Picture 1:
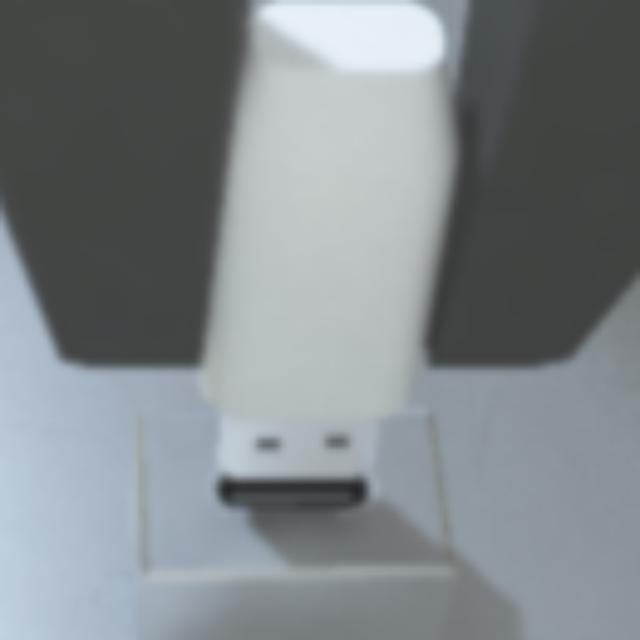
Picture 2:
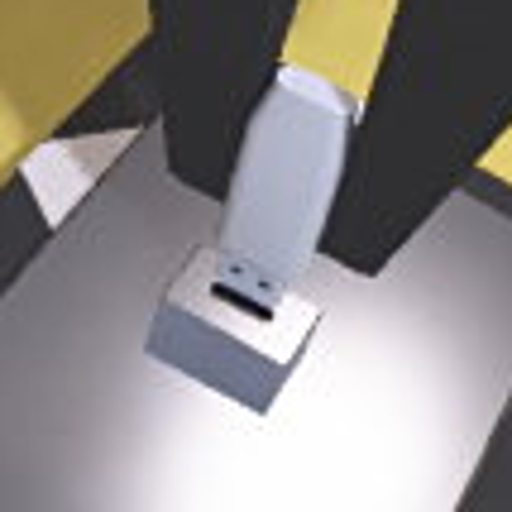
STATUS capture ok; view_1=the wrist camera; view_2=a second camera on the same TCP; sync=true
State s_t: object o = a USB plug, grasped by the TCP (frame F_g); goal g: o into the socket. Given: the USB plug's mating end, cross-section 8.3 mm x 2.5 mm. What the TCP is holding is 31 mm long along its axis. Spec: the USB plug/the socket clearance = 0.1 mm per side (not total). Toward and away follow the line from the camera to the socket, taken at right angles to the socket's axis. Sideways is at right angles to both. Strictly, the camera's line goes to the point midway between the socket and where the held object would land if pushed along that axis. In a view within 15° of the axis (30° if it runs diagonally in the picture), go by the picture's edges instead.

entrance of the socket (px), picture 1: (292, 489)
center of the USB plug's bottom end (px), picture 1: (295, 461)
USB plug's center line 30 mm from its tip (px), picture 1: (345, 55)
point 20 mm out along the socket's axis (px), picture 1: (324, 245)
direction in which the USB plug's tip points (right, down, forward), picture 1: [0.02, 0.55, 0.83]
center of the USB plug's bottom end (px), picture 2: (247, 289)
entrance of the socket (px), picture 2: (242, 303)
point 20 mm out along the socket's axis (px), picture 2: (284, 184)
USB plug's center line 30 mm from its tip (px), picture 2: (314, 98)
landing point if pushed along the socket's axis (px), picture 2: (242, 303)
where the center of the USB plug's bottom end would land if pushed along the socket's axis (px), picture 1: (292, 489)

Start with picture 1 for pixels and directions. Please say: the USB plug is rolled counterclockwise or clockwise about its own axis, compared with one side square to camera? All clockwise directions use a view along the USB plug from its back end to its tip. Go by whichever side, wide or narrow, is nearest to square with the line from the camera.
counterclockwise

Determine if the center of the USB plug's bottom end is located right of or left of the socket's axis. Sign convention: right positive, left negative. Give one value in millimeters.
0.0

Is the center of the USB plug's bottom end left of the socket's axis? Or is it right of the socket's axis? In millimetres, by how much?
0.0 mm

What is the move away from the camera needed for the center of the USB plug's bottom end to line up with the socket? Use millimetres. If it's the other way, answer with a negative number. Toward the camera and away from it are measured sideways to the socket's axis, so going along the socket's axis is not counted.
0.0
